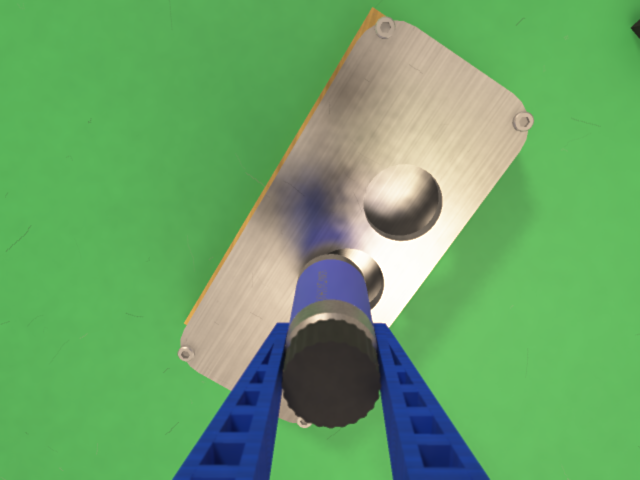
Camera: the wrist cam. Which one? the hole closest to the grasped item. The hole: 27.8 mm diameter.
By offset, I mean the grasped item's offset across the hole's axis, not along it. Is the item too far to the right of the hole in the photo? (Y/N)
N
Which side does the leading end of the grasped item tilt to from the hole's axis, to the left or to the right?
Left
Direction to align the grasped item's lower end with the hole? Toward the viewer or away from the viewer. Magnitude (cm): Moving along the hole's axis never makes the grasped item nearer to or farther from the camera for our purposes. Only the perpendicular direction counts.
0.04 cm away
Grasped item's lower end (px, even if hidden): (331, 284)
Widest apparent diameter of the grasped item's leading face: 57 px
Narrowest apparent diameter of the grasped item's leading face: 53 px
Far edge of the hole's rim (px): (345, 318)
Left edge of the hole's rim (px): (310, 282)
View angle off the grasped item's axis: 22°
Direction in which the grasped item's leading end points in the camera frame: [0.02, -0.28, 0.96]
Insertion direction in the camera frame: [0.05, -0.28, 0.96]
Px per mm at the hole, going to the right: 2.7
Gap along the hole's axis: 0.23 cm
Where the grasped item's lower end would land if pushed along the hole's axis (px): (331, 282)
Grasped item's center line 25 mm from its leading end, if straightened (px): (329, 313)
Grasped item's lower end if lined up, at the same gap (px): (347, 286)
